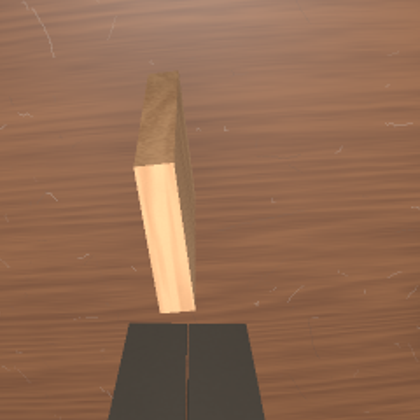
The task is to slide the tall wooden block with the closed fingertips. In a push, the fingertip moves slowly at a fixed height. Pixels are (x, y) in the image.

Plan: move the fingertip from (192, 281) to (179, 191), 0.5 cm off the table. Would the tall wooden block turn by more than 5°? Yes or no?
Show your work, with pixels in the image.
In the image, it goes mostly up.
The center of mass is at (169, 183). Projected to the push's height, it's at (172, 141).
The push's line passes through the center of mass.
Pushing up, through the center of mass, slides it with almost no turn.
Answer: No
